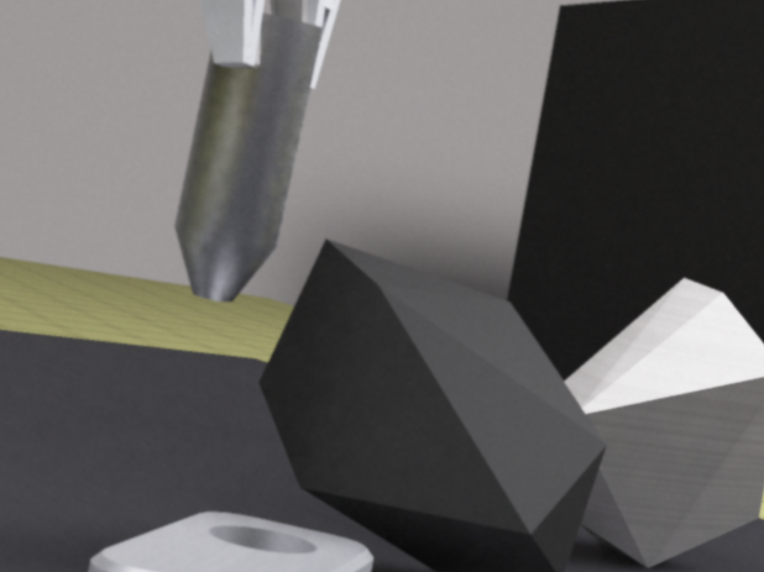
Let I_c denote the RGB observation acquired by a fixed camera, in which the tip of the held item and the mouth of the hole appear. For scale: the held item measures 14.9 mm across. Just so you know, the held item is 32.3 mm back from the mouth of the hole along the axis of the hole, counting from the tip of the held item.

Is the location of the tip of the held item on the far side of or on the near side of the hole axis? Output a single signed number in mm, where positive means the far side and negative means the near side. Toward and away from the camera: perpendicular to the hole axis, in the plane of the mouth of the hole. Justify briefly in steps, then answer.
Bottom at (212, 297), hole at (262, 539)
Gap along the axis ≈ 32.3 mm
Pushed straight in, it lands at (173, 517)
Its miss has a component of 6.6 px to the far side
Scale that way ≈ 1.34 px/mm
Offset = 6.6 / 1.34 = 4.9 mm
Answer: 4.9

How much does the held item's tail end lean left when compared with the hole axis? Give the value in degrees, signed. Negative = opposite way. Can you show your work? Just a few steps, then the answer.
Bottom at (212, 297)
30 mm back along its center line: (255, 92)
If it were straight, that would be at (249, 91)
The difference has a component of 7.4 px right
At about 7.04 px/mm, that's 7.4 / 7.04 = 1.1 mm
Its tail end leans asin(1.1 / 30) = 2° that way, so its bottom points left
Answer: -2

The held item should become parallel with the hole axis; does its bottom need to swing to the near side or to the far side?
near side
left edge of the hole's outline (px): (208, 530)
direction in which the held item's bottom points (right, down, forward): [-0.21, 0.97, 0.10]
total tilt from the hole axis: 5°
